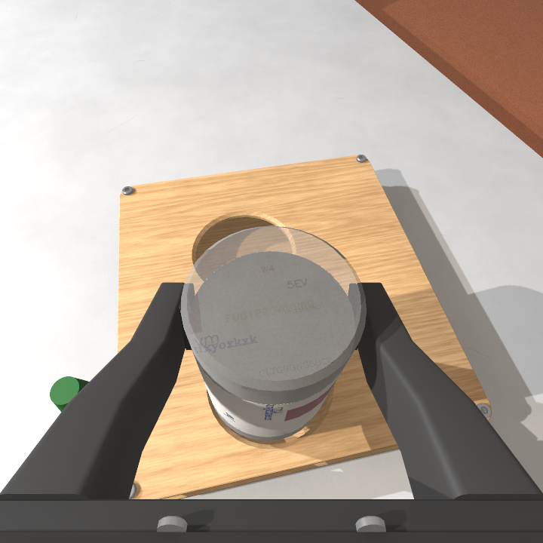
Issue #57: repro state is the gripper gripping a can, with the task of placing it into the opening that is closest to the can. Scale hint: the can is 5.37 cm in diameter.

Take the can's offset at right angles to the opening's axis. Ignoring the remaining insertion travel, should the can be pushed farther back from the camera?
Yes.
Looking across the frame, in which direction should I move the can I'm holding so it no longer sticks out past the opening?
To the right.
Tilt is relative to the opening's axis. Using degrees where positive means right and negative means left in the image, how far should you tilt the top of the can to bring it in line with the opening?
-2°
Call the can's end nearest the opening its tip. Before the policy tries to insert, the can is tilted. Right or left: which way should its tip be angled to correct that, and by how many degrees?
Right, 2 degrees
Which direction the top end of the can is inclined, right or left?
It is inclined to the right.
